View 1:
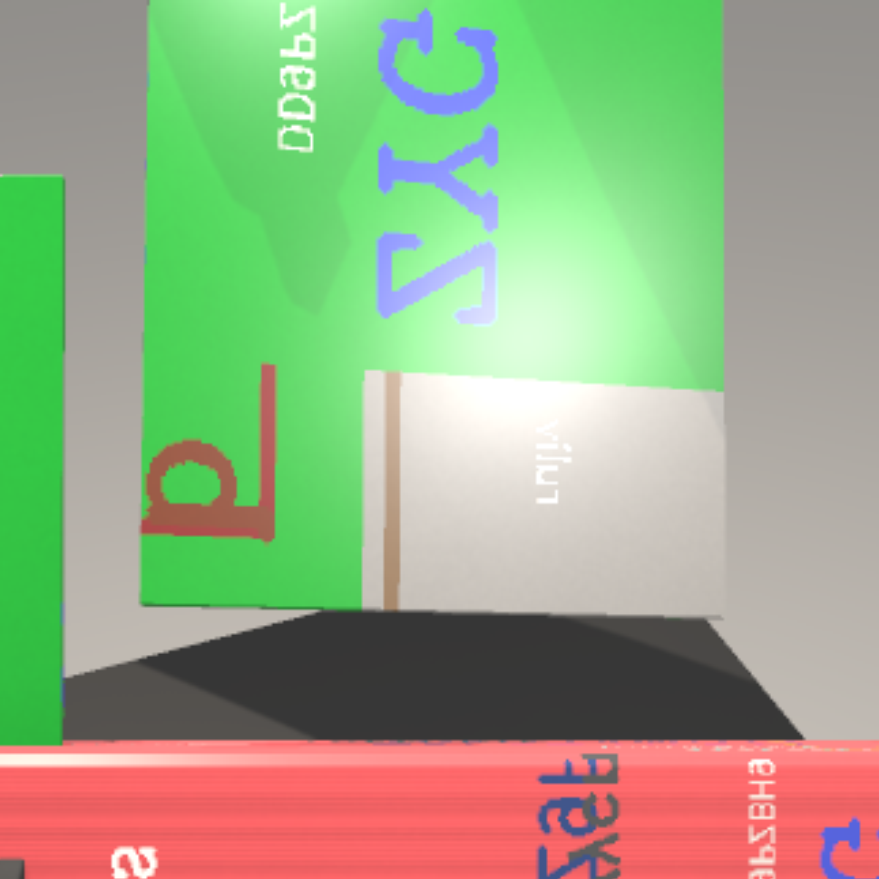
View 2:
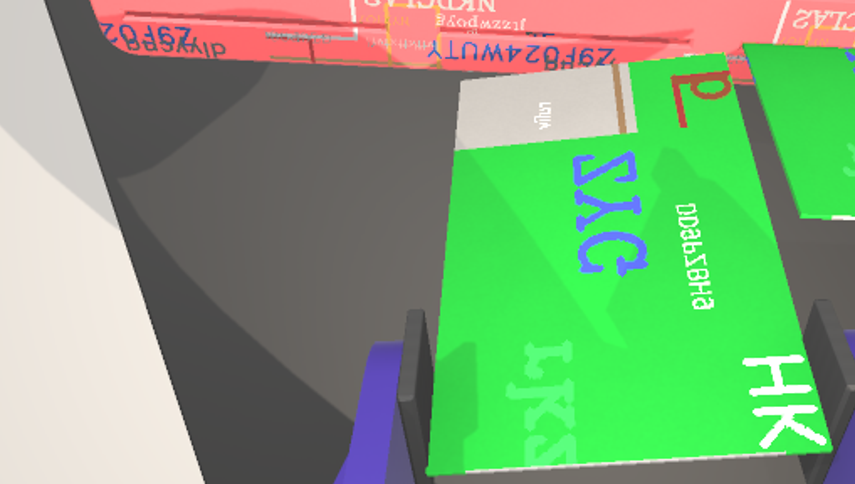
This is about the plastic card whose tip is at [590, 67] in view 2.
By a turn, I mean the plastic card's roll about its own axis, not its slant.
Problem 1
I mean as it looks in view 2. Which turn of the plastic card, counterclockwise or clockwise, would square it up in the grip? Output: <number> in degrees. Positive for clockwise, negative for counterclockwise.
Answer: +7

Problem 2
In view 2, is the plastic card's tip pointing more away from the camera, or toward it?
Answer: away
